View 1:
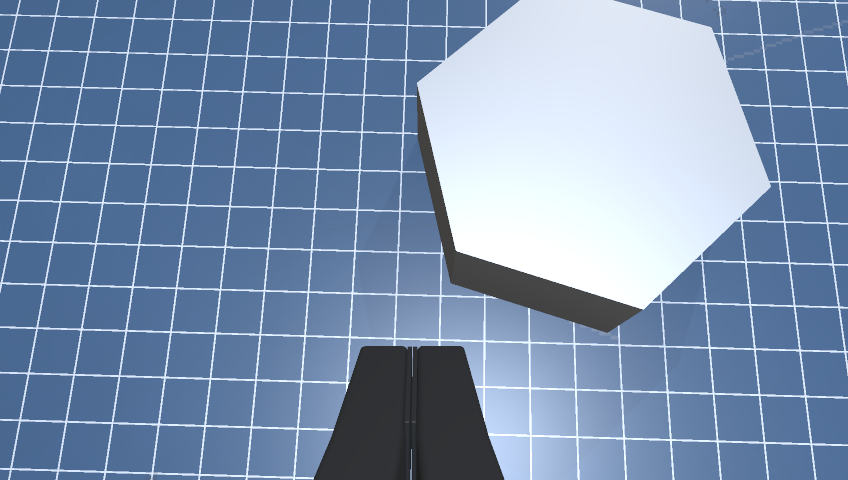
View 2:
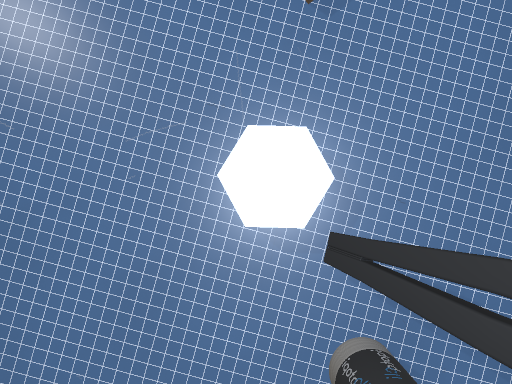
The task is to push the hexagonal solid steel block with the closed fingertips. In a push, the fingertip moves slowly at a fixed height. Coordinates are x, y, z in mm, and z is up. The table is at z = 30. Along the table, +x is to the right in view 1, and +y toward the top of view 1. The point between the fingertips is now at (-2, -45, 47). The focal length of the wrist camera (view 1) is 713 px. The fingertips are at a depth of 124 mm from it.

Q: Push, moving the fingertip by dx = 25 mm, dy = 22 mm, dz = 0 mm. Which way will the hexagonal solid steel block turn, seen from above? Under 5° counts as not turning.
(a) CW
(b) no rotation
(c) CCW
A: c

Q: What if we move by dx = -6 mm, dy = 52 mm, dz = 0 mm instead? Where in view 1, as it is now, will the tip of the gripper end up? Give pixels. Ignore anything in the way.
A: (382, 106)

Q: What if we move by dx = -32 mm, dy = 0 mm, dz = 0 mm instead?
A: (231, 376)
